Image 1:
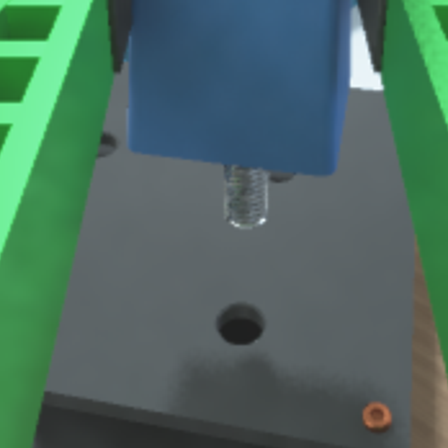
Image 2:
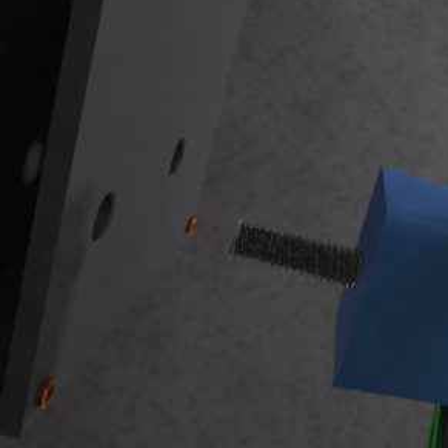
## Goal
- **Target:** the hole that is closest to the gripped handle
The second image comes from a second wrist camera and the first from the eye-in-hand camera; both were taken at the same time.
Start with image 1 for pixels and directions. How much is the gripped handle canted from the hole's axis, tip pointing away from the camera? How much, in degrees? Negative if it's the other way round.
-5
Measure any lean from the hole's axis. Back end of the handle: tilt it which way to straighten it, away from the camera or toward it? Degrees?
Toward the camera, 5°
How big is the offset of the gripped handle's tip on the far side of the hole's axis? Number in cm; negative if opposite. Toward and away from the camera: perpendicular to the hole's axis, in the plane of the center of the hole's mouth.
0.68
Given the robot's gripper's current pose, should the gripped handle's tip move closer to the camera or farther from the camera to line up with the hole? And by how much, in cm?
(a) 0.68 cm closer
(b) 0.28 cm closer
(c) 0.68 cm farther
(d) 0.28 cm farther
a
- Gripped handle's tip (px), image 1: [246, 214]
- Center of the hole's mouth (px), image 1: [240, 323]
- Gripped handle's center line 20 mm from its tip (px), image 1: [247, 120]
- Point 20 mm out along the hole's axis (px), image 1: [240, 243]
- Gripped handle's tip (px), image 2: [234, 238]
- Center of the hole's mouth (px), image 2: [103, 218]
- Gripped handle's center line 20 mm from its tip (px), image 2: [344, 266]
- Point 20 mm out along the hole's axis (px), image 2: [223, 252]
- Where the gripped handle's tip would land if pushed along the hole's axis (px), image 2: [118, 204]
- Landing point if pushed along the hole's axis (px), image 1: [246, 293]
